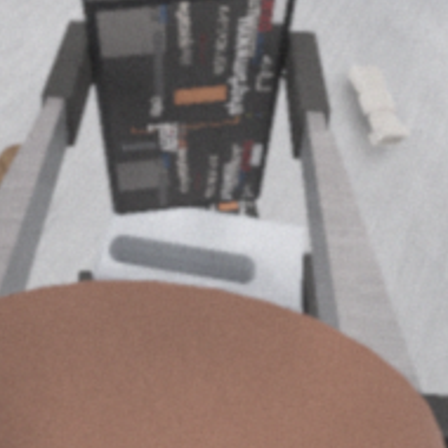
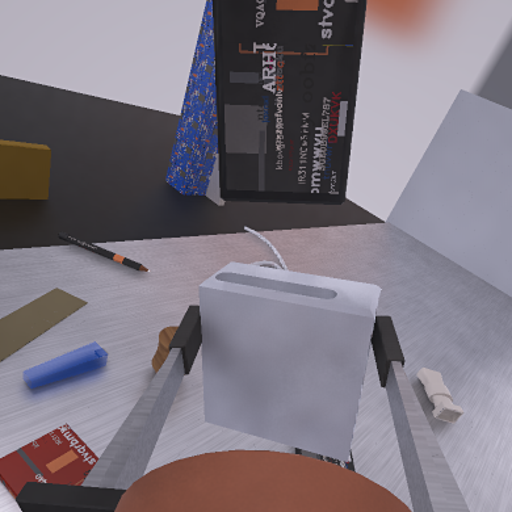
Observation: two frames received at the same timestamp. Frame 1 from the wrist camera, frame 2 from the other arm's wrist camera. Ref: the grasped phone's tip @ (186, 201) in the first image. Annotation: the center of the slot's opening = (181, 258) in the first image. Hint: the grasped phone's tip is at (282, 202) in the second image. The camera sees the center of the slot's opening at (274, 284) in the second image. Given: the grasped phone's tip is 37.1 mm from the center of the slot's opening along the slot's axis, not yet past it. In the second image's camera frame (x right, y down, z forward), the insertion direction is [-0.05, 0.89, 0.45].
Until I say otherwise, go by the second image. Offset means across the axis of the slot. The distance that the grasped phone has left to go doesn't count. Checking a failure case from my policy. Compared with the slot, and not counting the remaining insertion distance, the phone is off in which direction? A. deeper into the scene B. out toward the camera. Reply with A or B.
A
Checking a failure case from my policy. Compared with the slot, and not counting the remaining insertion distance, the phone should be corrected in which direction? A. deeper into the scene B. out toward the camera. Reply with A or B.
B
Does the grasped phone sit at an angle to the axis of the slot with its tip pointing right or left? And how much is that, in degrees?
Right, 1°
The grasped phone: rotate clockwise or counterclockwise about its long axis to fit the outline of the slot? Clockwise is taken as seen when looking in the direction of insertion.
Clockwise
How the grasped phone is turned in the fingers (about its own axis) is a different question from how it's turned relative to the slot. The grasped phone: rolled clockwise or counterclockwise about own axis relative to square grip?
Counterclockwise
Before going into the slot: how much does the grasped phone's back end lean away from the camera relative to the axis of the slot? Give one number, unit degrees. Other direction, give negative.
-1
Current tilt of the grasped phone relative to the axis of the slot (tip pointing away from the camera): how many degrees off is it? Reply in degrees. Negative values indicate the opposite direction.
1
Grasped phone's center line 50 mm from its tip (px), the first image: (188, 123)
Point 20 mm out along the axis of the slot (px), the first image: (183, 235)
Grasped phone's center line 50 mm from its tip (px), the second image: (287, 66)
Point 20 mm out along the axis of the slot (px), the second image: (276, 243)
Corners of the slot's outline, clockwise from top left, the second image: (211, 279), (222, 271), (338, 290), (333, 300)
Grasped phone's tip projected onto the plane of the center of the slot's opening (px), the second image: (277, 281)
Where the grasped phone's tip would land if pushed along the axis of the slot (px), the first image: (184, 246)
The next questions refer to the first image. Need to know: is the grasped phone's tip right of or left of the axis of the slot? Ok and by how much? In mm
Right, 0.7 mm
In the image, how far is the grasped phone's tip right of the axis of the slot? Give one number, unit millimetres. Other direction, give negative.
0.7
